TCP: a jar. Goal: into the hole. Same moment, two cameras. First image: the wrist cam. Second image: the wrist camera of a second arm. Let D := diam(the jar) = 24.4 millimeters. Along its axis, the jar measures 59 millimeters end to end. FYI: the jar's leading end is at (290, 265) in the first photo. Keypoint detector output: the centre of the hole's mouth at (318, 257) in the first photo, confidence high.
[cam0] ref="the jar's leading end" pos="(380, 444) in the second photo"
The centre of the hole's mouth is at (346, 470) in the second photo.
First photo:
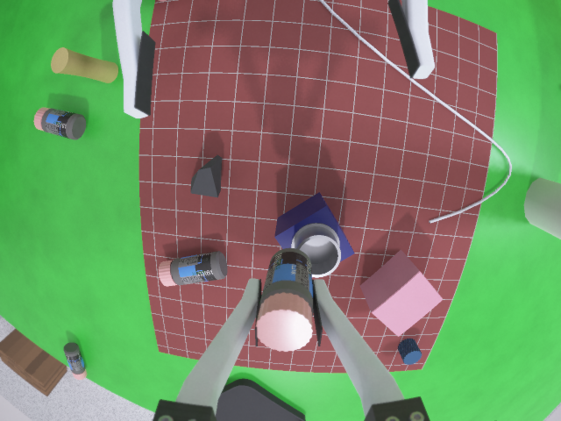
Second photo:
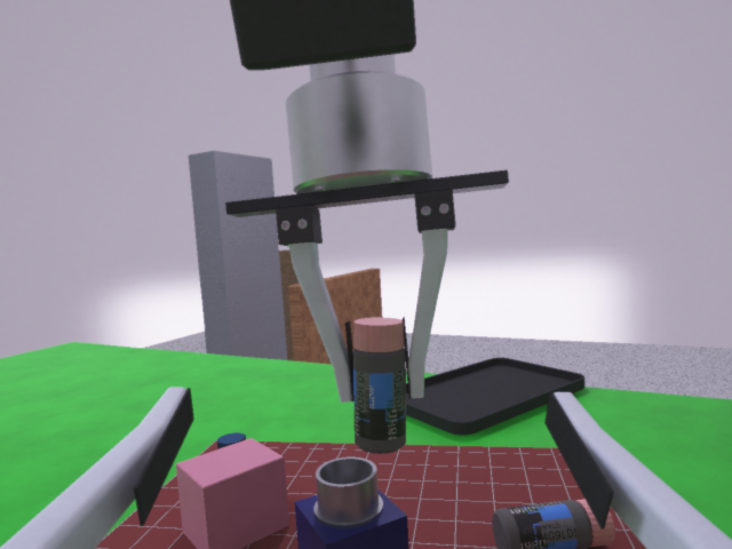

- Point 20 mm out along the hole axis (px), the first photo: (321, 271)
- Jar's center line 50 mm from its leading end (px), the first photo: (285, 318)
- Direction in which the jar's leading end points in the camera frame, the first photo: [0.07, -0.30, 0.95]
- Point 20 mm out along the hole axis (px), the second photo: (343, 430)
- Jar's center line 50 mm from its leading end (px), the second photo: (379, 339)
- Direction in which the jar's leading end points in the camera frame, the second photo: [0.01, 1.00, 0.07]
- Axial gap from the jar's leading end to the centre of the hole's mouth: 12.9 mm
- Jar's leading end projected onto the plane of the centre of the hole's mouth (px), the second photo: (382, 470)
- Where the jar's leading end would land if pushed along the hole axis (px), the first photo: (290, 256)

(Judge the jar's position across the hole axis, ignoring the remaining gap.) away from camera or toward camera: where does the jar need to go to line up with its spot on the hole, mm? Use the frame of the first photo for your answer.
away from camera, 2.5 mm

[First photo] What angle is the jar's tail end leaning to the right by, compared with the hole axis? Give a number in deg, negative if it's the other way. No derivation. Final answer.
-2.8

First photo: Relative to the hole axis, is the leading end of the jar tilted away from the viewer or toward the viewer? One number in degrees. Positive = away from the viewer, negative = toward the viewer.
-1.0

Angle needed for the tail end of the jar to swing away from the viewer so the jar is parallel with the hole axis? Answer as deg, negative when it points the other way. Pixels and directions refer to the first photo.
-1.0

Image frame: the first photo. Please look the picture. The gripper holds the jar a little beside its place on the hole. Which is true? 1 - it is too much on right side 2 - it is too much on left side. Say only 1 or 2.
2

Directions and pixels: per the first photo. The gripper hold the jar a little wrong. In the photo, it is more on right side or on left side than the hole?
Left side

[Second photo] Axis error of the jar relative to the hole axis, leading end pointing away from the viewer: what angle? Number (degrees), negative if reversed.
-1.0

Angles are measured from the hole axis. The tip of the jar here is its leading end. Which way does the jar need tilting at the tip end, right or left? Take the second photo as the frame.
Right
